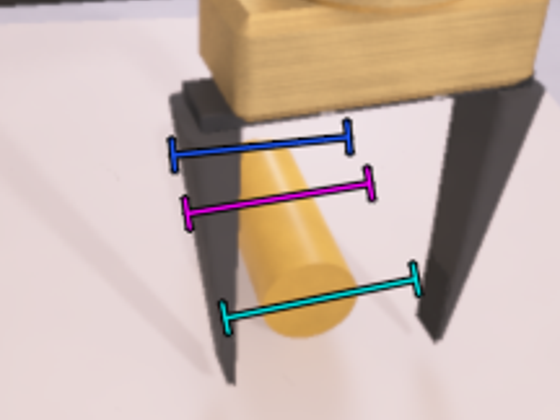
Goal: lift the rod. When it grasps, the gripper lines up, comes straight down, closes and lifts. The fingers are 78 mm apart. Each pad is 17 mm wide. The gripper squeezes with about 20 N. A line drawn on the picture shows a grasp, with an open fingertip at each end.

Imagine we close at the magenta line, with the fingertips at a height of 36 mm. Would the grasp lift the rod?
No.
